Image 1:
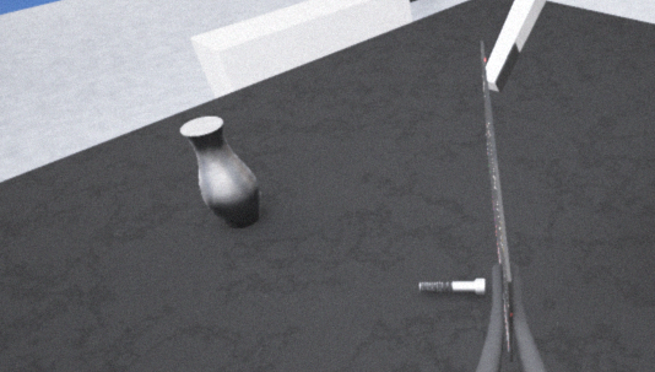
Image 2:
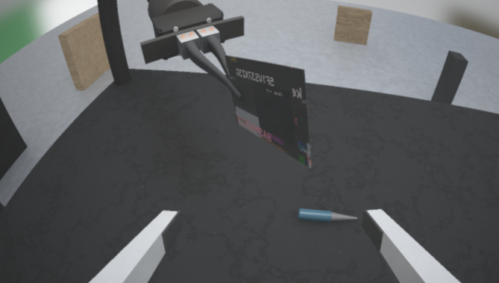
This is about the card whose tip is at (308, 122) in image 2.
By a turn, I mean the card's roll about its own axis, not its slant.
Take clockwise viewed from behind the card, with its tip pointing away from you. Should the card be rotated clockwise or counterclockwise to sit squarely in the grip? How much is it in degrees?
2° clockwise
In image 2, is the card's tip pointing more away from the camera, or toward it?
toward
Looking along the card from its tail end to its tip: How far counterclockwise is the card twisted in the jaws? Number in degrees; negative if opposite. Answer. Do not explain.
+2
